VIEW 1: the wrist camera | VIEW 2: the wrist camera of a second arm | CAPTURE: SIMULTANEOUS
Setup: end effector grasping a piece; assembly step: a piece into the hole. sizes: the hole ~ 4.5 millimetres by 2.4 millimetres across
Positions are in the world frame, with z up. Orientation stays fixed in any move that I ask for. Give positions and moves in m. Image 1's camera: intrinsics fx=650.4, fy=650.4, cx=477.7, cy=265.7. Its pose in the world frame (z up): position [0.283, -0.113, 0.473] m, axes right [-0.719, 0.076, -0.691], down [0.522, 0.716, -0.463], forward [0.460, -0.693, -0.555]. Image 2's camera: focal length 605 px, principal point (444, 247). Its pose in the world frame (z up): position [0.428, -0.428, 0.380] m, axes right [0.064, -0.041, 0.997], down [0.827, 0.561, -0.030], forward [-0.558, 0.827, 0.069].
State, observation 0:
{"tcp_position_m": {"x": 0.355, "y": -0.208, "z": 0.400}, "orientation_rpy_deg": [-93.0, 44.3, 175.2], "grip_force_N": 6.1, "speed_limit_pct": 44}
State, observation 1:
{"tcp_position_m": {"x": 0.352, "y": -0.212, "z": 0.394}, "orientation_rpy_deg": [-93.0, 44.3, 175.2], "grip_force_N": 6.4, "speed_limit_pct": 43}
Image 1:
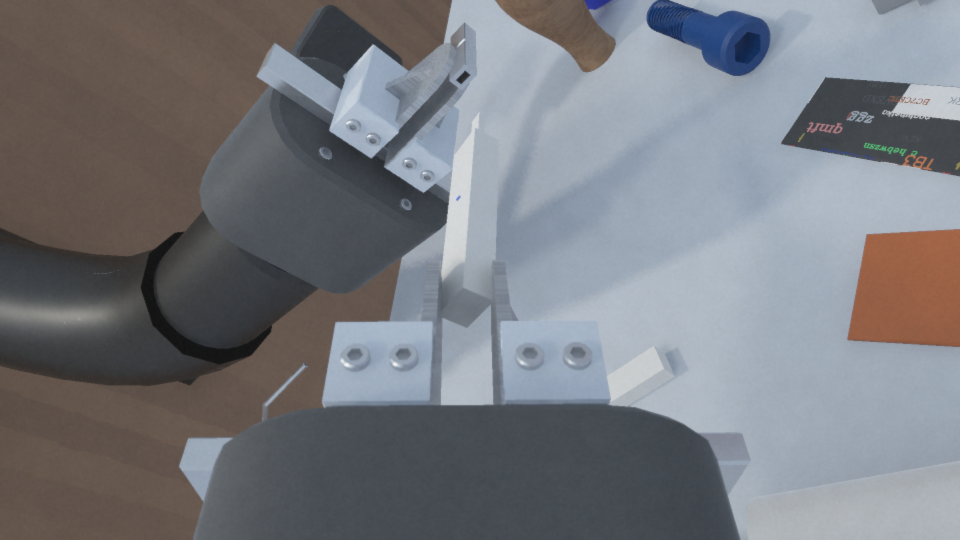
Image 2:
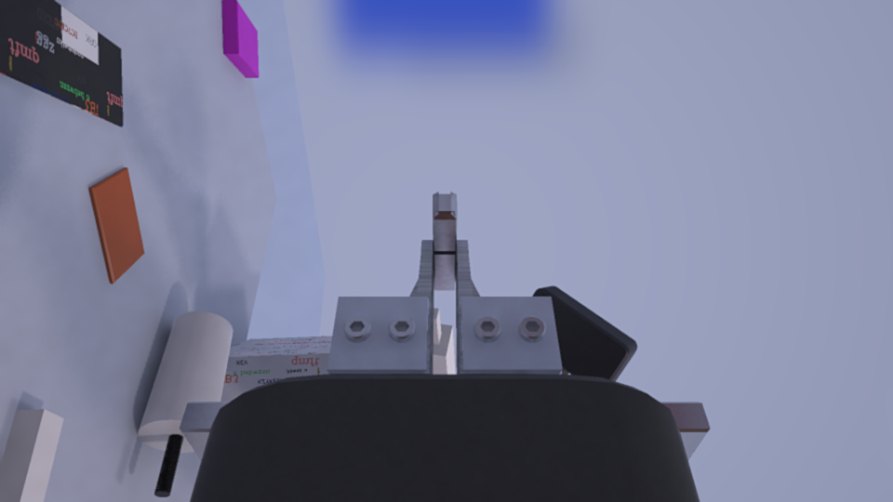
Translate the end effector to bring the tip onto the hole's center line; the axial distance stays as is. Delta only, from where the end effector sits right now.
{"x": 0.004, "y": 0.000, "z": 0.003}
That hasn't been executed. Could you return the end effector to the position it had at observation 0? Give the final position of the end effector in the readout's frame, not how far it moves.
{"x": 0.355, "y": -0.208, "z": 0.400}
